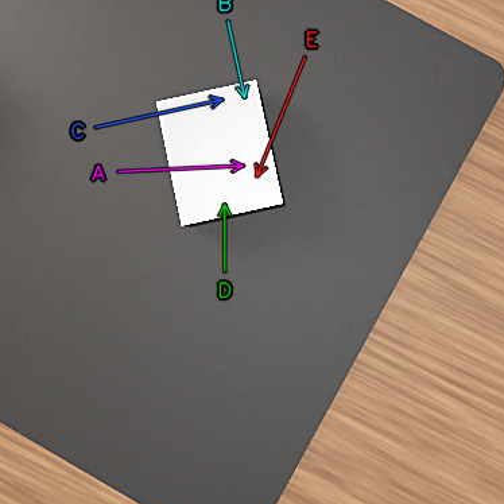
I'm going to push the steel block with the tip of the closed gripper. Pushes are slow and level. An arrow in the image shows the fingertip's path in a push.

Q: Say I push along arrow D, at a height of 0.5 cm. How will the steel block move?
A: It slides along with almost no turn.

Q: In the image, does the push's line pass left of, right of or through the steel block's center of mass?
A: Through it

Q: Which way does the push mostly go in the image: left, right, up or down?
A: up

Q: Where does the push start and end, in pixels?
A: From (224, 271) to (224, 204)
